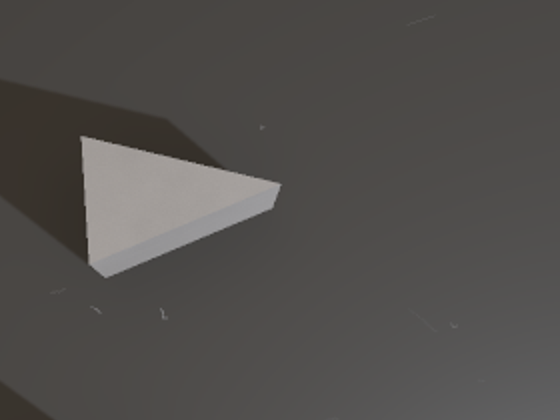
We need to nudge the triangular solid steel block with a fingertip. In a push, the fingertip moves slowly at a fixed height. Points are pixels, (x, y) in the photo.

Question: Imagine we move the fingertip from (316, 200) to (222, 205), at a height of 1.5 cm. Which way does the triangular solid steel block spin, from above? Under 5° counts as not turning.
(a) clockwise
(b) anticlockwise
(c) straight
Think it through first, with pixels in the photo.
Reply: In the photo, it goes mostly left.
The center of mass is at (155, 206).
The push's line passes through the center of mass.
Pushing left, through the center of mass, slides it with almost no turn.
Answer: c
